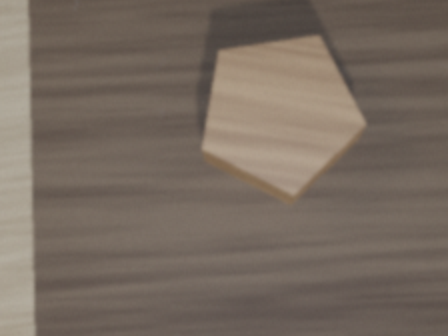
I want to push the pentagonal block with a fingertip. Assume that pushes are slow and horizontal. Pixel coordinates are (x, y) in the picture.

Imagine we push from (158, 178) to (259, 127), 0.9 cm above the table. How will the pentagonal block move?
It slides along with almost no turn.
